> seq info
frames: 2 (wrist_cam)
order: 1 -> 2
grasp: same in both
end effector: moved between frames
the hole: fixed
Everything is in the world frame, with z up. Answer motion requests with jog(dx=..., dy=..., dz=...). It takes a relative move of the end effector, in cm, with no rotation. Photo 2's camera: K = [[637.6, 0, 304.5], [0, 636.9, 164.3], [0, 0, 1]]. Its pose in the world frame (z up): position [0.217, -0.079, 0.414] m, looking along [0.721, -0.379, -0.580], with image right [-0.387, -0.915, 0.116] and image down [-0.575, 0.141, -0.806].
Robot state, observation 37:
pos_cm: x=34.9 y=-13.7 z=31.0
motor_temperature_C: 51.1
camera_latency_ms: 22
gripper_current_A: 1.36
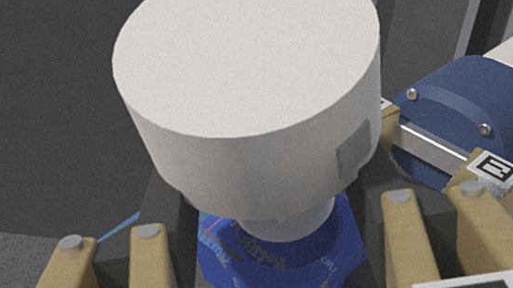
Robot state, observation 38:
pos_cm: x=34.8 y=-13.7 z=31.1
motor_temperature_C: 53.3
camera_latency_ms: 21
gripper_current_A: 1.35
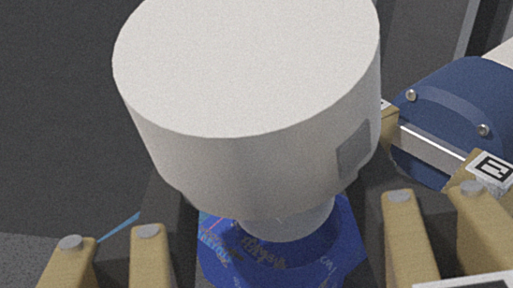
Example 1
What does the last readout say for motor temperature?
53.3 C
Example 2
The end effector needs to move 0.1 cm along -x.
jog(dx=-0.1, dy=0.0, dz=0.0)
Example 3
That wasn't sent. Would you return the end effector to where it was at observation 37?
jog(dx=0.1, dy=0.0, dz=-0.1)
